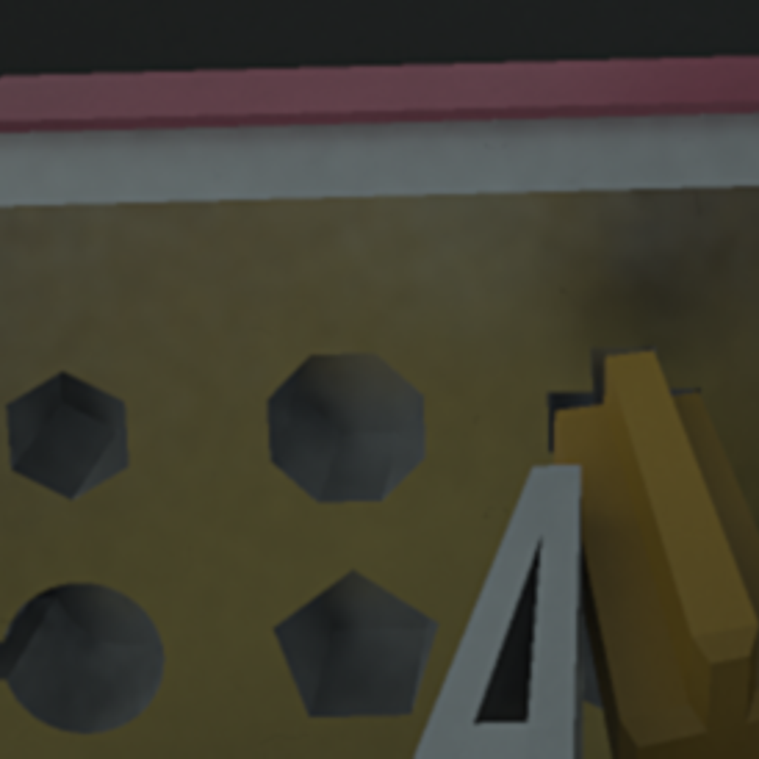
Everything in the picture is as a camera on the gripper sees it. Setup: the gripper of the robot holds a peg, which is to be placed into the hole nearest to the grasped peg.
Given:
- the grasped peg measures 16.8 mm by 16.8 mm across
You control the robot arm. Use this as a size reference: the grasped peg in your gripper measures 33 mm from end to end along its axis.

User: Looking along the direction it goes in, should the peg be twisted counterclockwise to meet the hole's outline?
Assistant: Yes.

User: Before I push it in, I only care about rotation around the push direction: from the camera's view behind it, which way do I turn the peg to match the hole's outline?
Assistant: Counterclockwise

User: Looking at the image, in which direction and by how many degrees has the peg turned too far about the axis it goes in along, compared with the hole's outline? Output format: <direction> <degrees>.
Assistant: clockwise 4

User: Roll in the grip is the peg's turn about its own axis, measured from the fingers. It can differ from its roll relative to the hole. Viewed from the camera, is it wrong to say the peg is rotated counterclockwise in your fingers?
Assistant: Yes

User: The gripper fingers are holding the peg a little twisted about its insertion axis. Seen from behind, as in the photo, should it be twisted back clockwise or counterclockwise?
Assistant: Counterclockwise

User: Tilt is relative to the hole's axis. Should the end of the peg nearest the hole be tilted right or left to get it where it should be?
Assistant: right

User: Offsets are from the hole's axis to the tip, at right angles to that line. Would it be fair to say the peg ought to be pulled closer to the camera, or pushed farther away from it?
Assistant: pushed

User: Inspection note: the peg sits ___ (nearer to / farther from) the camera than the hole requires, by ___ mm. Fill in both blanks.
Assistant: Nearer to, 8 mm
